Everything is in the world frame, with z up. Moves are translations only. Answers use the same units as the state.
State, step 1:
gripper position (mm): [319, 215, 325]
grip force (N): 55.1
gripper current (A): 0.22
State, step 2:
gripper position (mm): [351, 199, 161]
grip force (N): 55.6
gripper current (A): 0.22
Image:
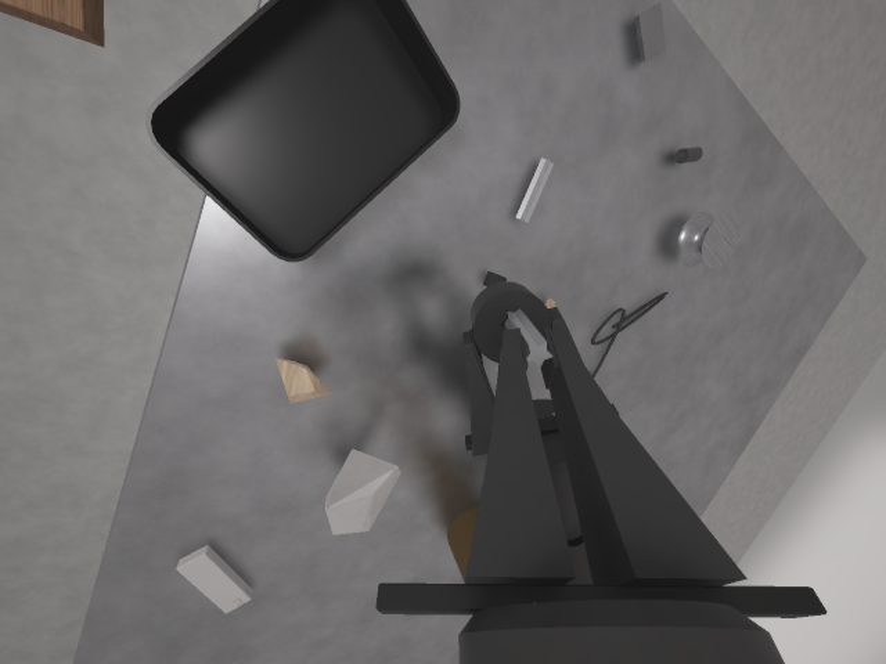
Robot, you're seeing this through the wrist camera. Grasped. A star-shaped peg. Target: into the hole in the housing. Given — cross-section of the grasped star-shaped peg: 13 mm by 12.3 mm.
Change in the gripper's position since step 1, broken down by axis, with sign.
[32, -16, -164]
